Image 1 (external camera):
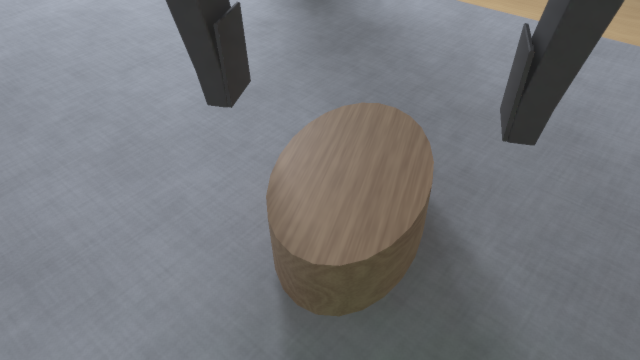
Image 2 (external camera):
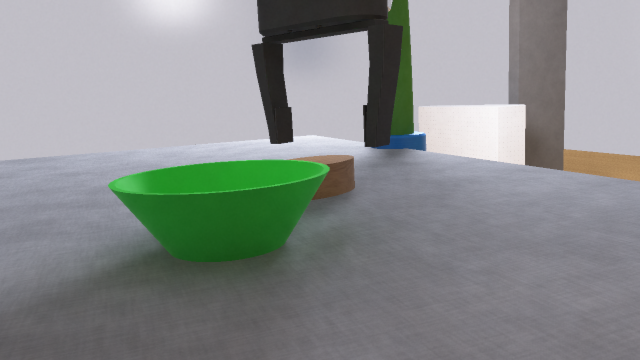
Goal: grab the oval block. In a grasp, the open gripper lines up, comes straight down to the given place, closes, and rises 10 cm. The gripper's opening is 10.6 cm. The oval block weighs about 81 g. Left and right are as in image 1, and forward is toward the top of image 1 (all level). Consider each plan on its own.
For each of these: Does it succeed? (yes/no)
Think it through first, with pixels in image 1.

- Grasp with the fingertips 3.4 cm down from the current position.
Open fingertips: [251, 156] and [481, 189]
Their height above the table: 0.8 cm
Way in: clear.
The fingers overlap it by 2.1 cm from their tips.
Width at the pads: 5.8 cm
Once gripped, the pads press on it about 10° from head-on.
Weight: about 81 g
Center of mass: [352, 195], 2.2 cm horizontally from the middle of where it's gripped
The pads can hold that.
Answer: yes

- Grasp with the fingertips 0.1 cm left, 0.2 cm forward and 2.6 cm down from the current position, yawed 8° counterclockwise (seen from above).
Open fingertips: [244, 149] and [480, 162]
Their height above the table: 1.6 cm
Way in: clear.
The fingers overlap it by 1.3 cm from their tips.
Width at the pads: 5.8 cm
Once gripped, the pads press on it about 10° from head-on.
Weight: about 81 g
Center of mass: [352, 195], 2.4 cm horizontally from the middle of where it's gripped
The pads can hold that.
Answer: yes

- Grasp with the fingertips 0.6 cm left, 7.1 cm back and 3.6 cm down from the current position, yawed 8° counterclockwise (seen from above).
Open fingertips: [208, 297] and [518, 325]
Their height above the table: 0.6 cm
Way in: clear.
The fingers overlap it by 2.3 cm from their tips.
They only catch its edge, so the first finger pushes it aside.
Answer: no

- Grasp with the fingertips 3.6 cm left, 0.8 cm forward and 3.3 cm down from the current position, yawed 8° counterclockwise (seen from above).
Open fingertips: [173, 154] and [396, 167]
Their height above the table: 0.9 cm
Way in: a finger hits the oval block at [421, 128].
Answer: no

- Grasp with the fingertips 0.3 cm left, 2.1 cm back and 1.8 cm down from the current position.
Open fingertips: [235, 157] and [498, 197]
Their height above the table: 2.4 cm
Way in: clear.
The fingers overlap it by 0.5 cm from their tips.
Width at the pads: 6.0 cm
Once gripped, the pads press on it head-on.
Weight: about 81 g
Center of mass: [352, 195], 0.1 cm horizontally from the middle of where it's gripped
The pads can hold that.
Answer: yes
